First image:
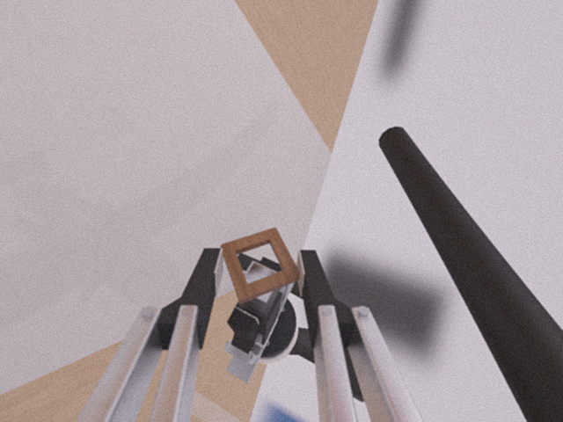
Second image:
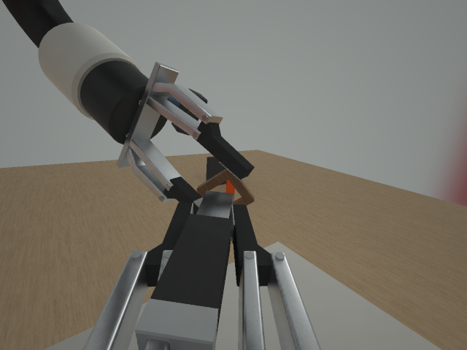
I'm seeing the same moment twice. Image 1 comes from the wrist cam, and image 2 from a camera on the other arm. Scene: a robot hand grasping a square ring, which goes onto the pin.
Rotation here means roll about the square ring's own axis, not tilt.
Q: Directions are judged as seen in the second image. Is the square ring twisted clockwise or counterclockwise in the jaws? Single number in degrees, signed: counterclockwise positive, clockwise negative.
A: -22.8
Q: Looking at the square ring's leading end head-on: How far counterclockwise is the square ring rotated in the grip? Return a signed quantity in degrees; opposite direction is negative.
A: -22.8
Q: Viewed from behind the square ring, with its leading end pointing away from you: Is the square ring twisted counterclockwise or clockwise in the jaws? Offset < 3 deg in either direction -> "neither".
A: counterclockwise
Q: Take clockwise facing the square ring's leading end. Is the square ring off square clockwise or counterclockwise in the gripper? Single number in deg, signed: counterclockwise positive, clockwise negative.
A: -22.8
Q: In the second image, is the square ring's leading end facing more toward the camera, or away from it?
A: toward
